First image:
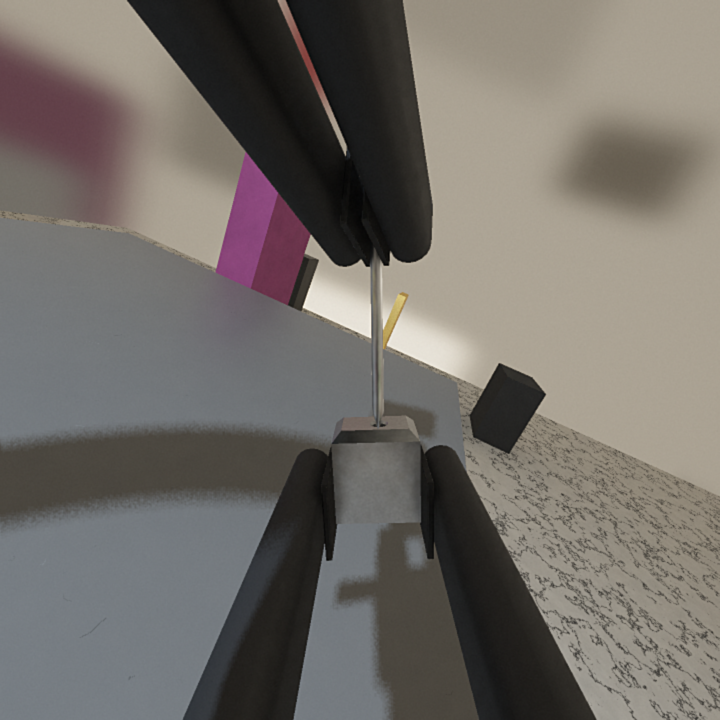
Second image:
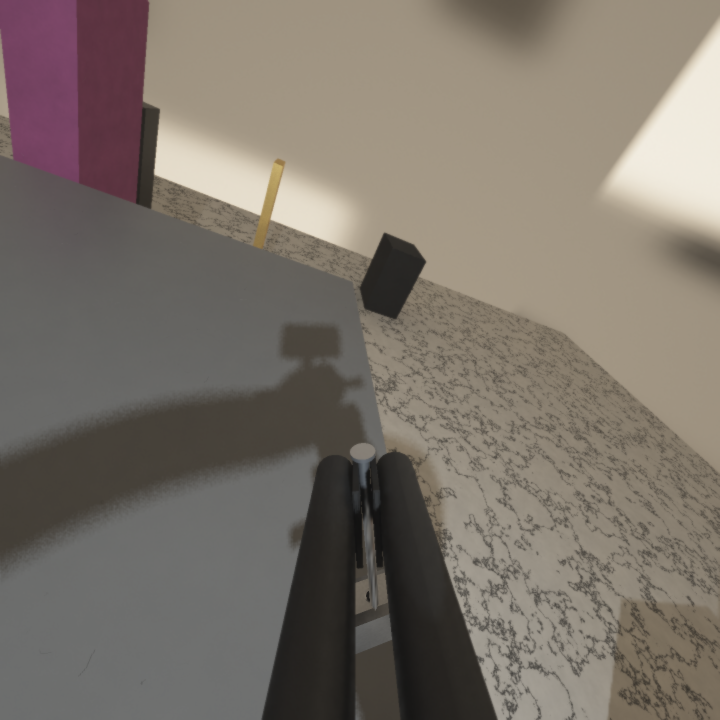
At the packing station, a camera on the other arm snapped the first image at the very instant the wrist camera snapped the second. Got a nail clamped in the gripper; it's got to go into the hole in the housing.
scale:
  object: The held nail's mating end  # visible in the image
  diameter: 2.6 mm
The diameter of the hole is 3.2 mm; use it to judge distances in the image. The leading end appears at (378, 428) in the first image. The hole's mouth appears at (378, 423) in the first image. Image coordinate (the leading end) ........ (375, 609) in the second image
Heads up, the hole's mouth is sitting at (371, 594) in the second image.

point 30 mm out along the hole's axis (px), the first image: (374, 295)
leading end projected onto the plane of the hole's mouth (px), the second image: (375, 610)
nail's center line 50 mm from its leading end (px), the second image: (364, 480)
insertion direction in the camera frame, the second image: [0.04, 0.83, 0.55]
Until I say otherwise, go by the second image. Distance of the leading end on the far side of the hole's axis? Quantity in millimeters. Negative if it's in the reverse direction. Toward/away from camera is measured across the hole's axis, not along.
-4.3
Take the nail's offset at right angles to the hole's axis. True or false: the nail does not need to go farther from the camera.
False
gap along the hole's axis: 0.6 mm
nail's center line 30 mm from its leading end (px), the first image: (376, 294)
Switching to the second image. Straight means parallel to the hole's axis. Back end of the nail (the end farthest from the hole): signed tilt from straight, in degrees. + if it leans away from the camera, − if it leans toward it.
9°
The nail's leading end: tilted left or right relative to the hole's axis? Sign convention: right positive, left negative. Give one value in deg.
+1
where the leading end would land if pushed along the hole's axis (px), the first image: (378, 431)
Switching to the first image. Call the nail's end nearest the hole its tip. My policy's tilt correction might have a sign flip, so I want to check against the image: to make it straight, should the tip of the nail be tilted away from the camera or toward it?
The tip should be tilted away from the camera.
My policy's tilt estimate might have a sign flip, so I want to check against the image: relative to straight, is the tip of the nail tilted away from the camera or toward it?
The tip is tilted toward the camera.
